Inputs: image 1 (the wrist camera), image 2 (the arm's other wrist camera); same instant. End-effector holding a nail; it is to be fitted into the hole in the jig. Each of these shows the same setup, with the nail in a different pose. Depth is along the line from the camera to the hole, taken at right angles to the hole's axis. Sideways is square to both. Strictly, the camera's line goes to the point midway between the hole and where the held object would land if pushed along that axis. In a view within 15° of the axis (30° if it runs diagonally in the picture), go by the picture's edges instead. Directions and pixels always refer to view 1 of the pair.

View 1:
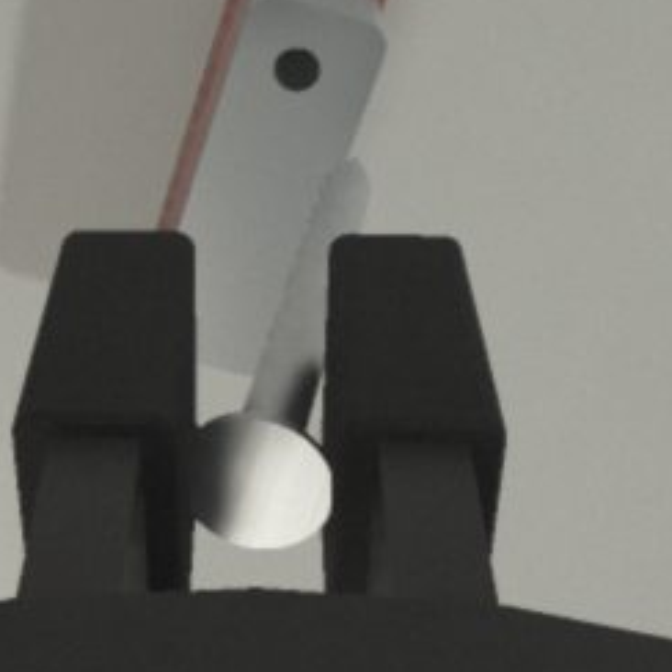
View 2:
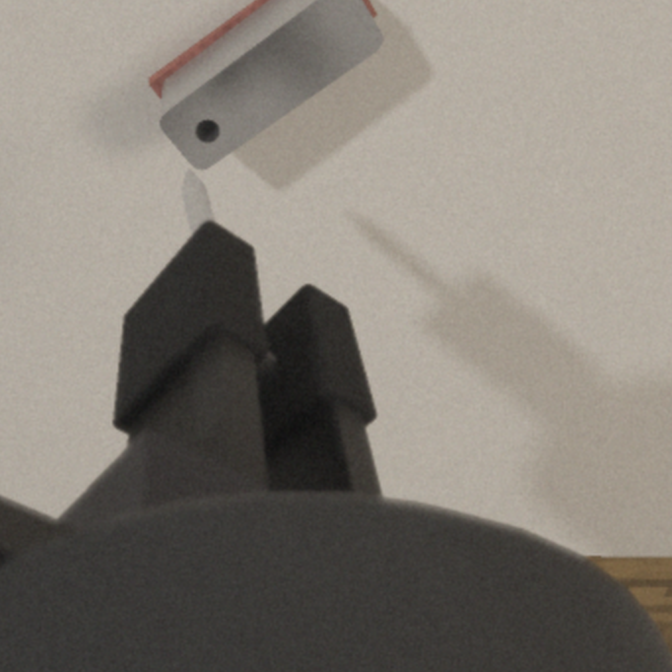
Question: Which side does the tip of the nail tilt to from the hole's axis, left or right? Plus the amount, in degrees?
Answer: right, 10°

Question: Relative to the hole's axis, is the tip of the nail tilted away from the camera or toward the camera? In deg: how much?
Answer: away, 1°

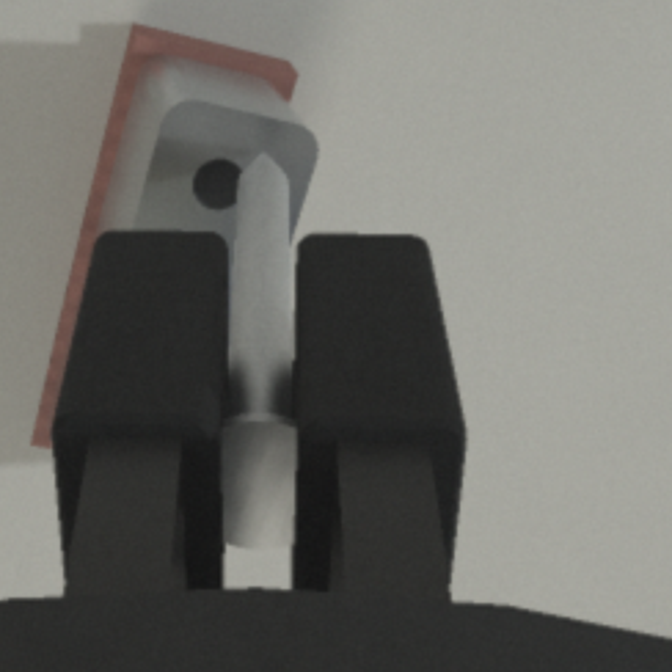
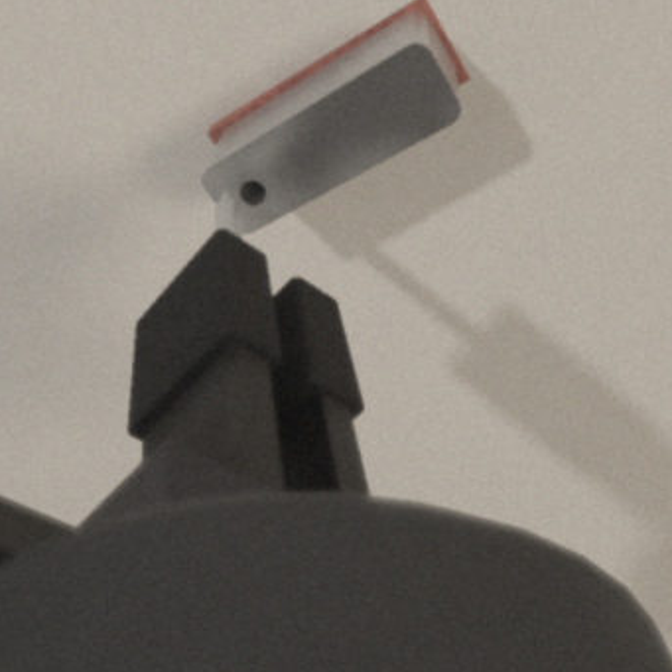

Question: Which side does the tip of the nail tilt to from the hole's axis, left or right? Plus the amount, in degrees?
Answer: right, 13°

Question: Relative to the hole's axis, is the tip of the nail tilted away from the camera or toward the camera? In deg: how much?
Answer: 0°

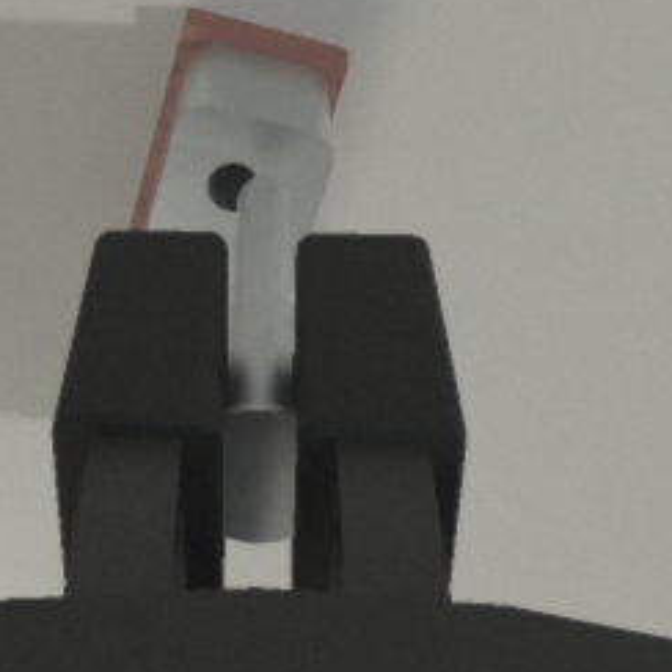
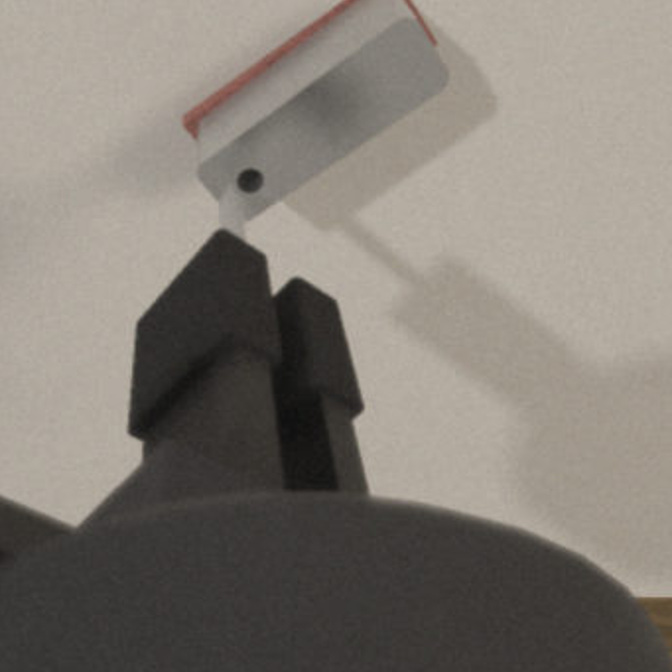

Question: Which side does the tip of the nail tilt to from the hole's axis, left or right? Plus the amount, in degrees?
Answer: 0°

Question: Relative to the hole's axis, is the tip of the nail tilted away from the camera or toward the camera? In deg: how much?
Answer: away, 2°

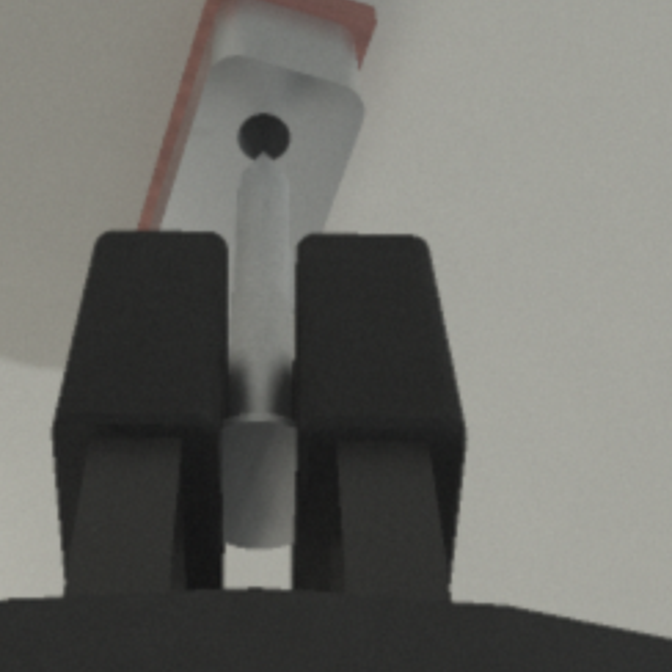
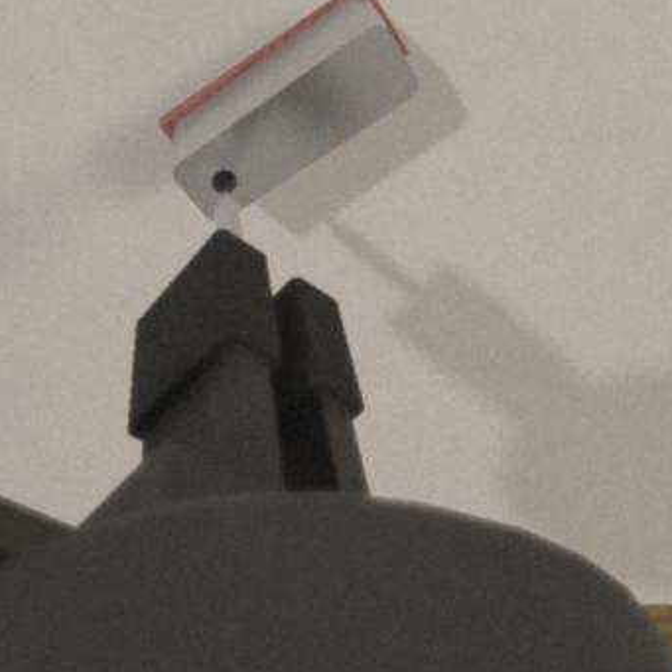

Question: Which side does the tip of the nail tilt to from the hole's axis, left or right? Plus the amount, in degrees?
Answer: 0°

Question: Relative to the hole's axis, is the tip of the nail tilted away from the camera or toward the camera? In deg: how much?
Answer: 0°

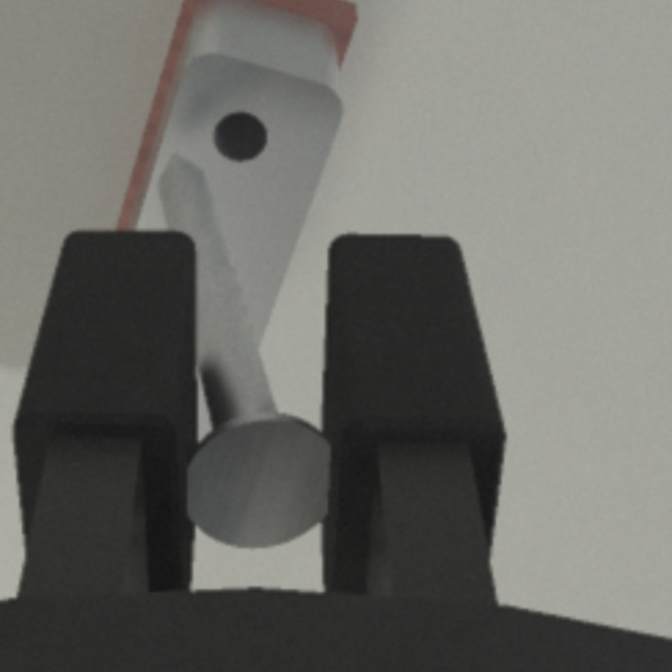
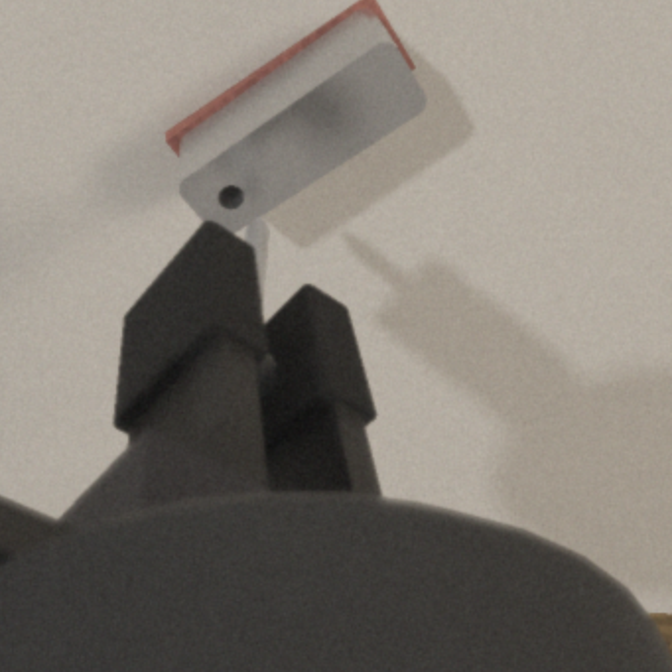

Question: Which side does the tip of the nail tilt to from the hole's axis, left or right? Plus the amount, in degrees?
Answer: left, 9°
